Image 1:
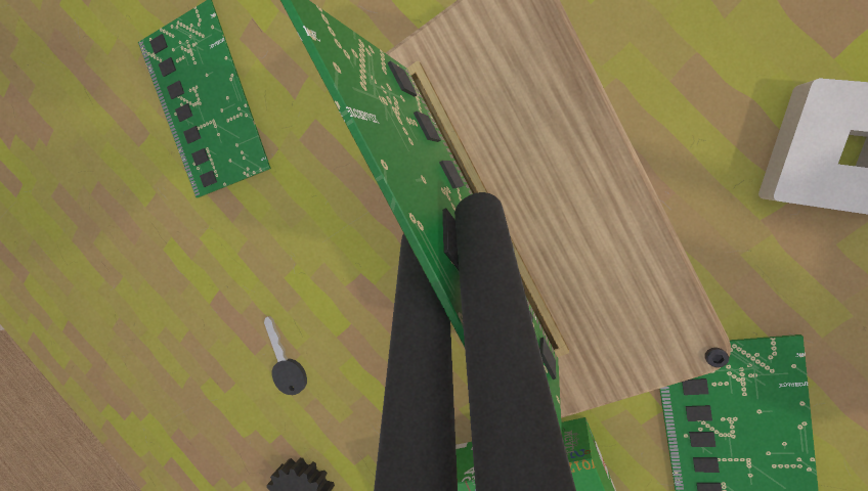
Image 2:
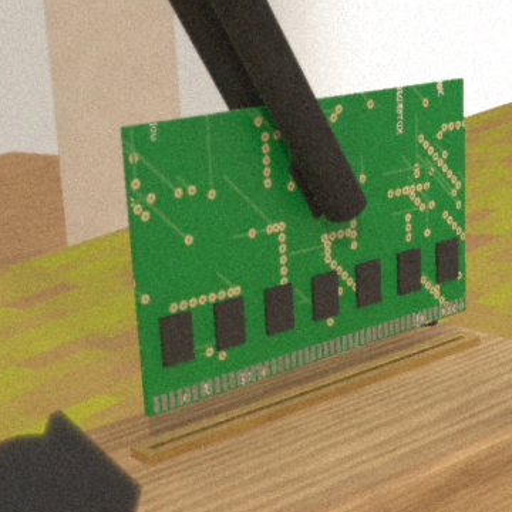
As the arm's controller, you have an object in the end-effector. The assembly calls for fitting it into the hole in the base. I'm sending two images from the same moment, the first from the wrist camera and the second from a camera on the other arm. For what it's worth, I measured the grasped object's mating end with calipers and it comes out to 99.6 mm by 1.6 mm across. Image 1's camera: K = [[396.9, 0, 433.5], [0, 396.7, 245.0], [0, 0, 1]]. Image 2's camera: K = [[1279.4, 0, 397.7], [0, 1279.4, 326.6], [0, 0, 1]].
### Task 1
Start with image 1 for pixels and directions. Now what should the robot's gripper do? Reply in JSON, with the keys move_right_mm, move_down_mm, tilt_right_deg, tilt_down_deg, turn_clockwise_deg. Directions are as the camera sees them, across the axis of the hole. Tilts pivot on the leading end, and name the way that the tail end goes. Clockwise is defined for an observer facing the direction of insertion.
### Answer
{"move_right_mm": -0.1, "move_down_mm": -0.1, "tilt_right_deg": 0, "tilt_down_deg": 0, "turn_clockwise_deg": 0}
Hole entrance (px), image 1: x=485, y=214
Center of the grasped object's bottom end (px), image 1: x=481, y=216
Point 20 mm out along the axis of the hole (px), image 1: x=474, y=222
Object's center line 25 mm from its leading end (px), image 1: x=465, y=229
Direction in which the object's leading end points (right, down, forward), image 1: [0.27, -0.19, 0.94]
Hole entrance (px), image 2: x=324, y=385
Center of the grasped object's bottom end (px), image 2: x=323, y=357
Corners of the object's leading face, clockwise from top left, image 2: x=155, y=412, x=454, y=312, x=459, y=313, x=159, y=413
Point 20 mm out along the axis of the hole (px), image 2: x=321, y=303
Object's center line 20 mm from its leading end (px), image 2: x=319, y=274
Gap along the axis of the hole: 6.9 mm
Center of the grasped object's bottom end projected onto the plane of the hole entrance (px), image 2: x=324, y=385
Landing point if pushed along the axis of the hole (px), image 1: x=485, y=214
